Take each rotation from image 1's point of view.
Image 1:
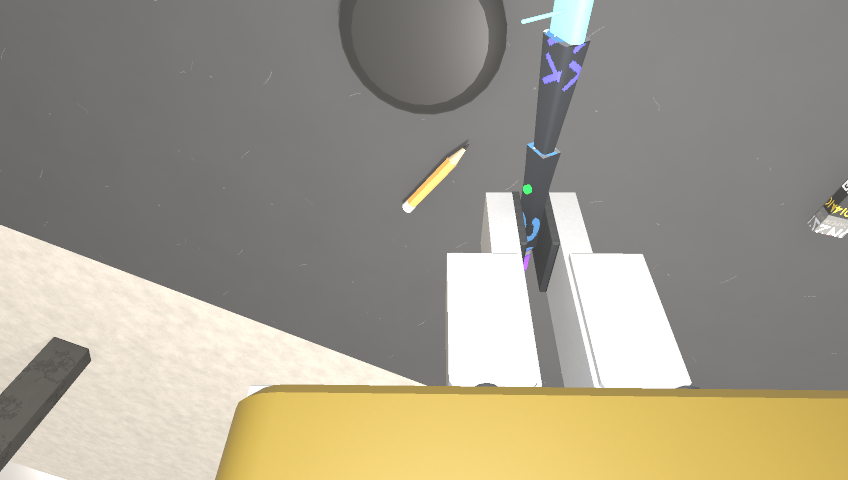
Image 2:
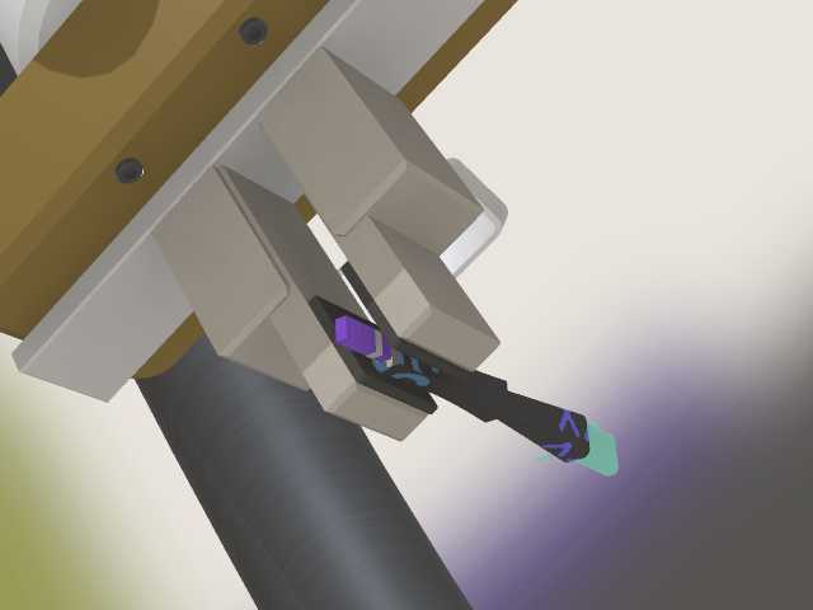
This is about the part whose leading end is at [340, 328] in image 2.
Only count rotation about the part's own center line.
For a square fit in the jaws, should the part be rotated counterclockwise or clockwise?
Clockwise
